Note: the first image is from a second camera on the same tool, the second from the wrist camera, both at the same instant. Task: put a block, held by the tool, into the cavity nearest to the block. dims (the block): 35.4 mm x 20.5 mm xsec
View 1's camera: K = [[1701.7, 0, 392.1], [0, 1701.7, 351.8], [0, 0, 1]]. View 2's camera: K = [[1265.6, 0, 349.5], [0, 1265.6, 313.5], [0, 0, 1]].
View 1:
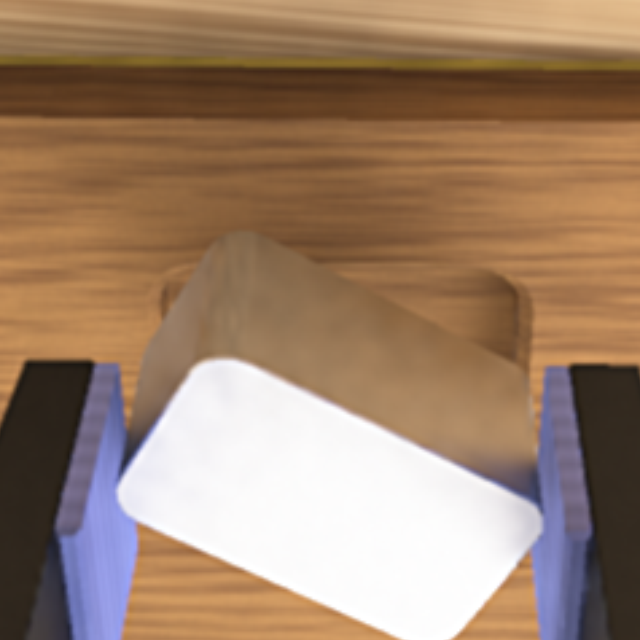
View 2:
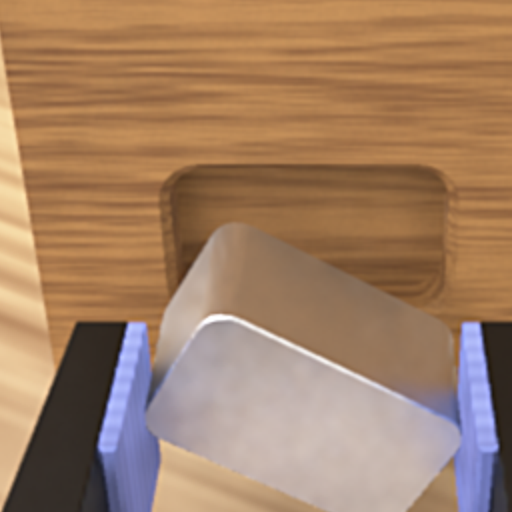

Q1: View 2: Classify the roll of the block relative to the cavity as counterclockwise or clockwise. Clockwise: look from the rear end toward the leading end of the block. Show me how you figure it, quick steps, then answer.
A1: Across its leading end, its midline runs from (189, 271) to (421, 382)
Matched to the cavity, that would run from (175, 328) to (441, 328)
So it's rolled about 31° clockwise
Answer: clockwise
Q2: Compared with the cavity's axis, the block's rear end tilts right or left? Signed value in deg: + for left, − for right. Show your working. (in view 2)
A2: Leading end at (308, 328)
20 mm back along its center line: (304, 425)
If it were straight, that would be at (304, 425)
The difference has a component of 0.0 px right
At about 8.35 px/mm, that's 0.0 / 8.35 = 0.0 mm
Its rear end leans asin(0.0 / 20) = 0° that way
Answer: 0
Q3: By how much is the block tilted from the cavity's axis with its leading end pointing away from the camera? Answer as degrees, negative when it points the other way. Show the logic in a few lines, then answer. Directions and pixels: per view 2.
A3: If it were straight, the block would be seen about 35° from end-on
It's seen about 35° from end-on
Its rear end leans 35 - 35 = 0°
Answer: 0
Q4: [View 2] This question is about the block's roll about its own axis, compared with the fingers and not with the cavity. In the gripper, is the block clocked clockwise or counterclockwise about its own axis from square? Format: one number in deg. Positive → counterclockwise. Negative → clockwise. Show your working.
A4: Across its leading end, its midline runs from (189, 271) to (421, 382)
Square in the fingers, that would run from (175, 328) to (441, 328)
So it's rolled about 31° clockwise
Answer: -31
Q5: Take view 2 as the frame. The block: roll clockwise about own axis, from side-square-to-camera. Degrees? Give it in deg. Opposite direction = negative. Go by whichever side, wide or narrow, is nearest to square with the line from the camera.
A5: 28
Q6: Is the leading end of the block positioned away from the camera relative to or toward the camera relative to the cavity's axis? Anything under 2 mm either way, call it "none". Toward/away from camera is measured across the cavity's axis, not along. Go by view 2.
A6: away
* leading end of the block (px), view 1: (337, 374)
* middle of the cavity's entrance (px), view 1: (340, 364)
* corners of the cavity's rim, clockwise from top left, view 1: (155, 272), (523, 275), (512, 450), (169, 447)
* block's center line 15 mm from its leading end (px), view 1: (333, 469)
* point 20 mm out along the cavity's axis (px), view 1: (335, 484)
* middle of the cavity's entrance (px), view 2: (310, 246)
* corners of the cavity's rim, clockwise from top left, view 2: (165, 173), (451, 173), (444, 314), (179, 314)
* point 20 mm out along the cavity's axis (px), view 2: (306, 331)
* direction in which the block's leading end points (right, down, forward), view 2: [0.00, -0.57, 0.82]
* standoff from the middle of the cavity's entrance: 10.5 mm
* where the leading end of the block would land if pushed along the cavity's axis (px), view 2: (310, 284)
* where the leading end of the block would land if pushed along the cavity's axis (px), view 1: (340, 315)
